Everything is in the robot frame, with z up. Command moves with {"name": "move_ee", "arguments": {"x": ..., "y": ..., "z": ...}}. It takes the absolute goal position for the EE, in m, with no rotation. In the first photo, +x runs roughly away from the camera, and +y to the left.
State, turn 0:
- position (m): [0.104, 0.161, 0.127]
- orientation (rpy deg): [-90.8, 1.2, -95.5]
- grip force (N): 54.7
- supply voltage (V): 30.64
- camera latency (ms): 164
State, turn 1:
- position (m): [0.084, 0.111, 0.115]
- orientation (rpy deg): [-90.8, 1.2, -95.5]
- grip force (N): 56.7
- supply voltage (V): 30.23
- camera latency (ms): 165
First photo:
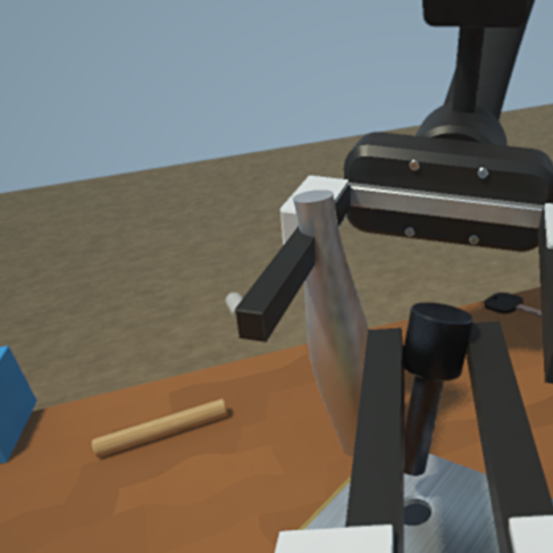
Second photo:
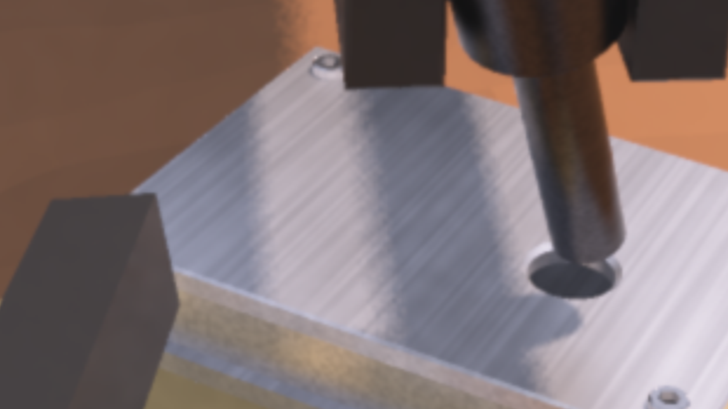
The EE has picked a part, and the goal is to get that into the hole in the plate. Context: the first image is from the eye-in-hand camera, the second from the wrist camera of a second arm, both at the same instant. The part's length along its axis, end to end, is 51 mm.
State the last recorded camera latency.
165 ms

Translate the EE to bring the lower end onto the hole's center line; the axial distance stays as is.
{"name": "move_ee", "arguments": {"x": 0.077, "y": 0.112, "z": 0.115}}

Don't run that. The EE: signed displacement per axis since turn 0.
[-0.020, -0.050, -0.012]
